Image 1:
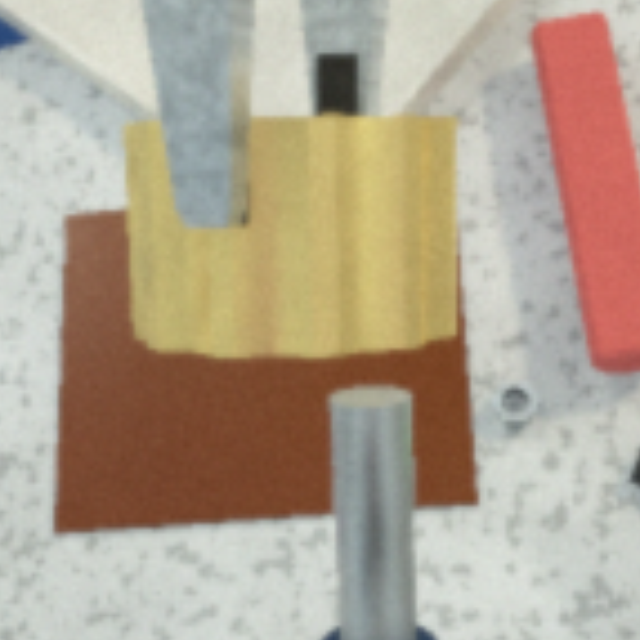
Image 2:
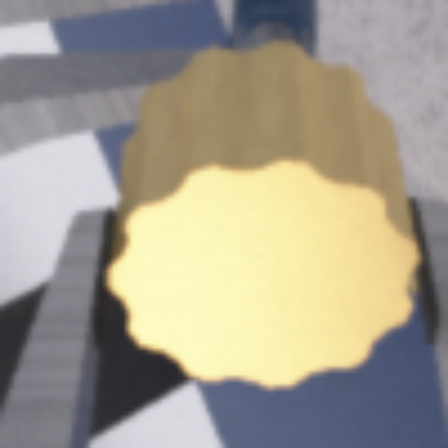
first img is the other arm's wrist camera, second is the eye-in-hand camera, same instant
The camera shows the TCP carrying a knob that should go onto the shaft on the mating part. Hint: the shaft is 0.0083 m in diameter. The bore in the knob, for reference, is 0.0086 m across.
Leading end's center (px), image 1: [296, 332]
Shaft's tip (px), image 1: [370, 396]
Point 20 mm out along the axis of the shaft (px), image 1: [363, 198]
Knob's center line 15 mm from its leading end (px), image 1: [292, 183]
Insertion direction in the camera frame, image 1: [0.04, 0.97, 0.25]
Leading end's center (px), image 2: [260, 152]
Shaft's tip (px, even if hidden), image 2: [266, 165]
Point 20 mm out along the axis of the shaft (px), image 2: [259, 280]
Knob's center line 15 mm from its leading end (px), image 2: [263, 240]
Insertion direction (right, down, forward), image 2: [0.07, -0.51, 0.86]
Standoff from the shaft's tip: 7 mm
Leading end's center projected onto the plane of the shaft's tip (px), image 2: [262, 118]
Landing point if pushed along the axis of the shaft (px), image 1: [299, 394]
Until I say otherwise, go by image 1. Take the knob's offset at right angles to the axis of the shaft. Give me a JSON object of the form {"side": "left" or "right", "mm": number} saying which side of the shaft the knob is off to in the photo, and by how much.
{"side": "left", "mm": 7}
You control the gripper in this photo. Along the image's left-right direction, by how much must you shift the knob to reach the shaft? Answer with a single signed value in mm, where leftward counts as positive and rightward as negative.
-7 mm
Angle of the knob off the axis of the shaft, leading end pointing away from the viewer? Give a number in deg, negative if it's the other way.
-3
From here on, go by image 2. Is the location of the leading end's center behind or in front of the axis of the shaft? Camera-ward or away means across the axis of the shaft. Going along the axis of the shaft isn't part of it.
In front
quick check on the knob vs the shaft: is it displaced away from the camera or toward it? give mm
toward the camera, 8 mm
